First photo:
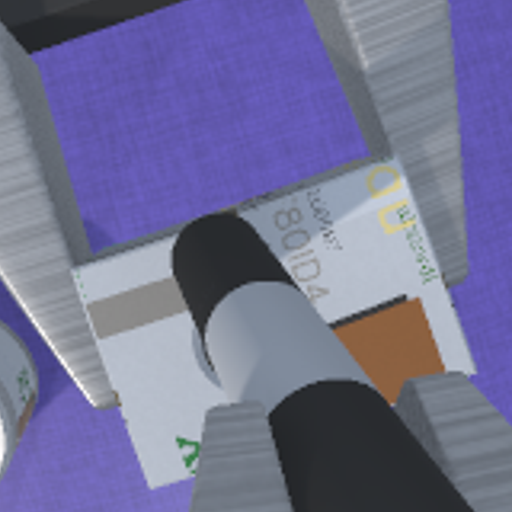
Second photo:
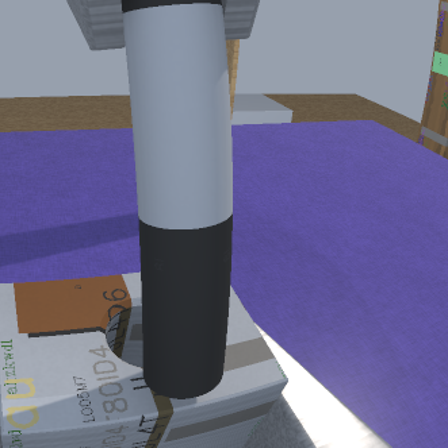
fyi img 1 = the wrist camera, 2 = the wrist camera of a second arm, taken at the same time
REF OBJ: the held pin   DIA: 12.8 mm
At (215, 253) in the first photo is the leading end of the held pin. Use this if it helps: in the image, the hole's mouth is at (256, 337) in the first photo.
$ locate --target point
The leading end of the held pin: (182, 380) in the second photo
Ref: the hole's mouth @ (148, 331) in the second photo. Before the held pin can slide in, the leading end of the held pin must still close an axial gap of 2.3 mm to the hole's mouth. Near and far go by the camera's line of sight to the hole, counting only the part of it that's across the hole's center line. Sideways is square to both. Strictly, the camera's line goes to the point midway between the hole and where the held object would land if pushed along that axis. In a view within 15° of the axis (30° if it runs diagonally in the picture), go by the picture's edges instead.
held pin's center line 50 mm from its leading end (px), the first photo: (309, 413)
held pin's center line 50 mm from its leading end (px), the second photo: (176, 56)
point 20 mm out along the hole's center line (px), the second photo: (168, 248)
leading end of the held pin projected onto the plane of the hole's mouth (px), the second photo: (179, 388)
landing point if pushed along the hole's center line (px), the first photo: (215, 251)
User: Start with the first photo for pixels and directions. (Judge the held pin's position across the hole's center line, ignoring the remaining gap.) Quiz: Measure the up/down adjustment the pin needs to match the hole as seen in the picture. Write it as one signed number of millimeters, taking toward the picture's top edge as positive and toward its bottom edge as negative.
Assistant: -12.3 mm
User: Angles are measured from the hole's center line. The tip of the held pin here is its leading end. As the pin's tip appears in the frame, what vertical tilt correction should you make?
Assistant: Tip tilted down
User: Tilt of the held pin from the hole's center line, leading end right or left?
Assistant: left
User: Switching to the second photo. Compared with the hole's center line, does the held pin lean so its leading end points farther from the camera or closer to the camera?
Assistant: closer
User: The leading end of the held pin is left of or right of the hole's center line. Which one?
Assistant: right
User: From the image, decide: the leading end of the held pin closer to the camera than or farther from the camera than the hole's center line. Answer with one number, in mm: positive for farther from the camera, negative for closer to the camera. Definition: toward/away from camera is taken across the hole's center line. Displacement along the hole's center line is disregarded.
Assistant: -10.7
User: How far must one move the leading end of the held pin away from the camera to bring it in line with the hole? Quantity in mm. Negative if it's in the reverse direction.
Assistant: 10.7
